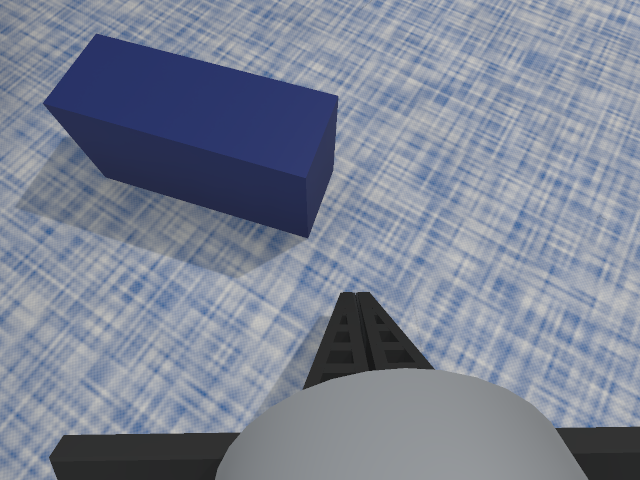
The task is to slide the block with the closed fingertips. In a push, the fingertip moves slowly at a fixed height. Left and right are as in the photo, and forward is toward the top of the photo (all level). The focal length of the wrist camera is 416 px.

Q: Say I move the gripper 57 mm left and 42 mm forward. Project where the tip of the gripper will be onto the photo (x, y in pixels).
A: (206, 195)

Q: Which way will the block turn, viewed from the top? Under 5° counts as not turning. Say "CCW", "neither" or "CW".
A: neither

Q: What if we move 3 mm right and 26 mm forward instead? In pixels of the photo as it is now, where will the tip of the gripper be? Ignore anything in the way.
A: (359, 232)
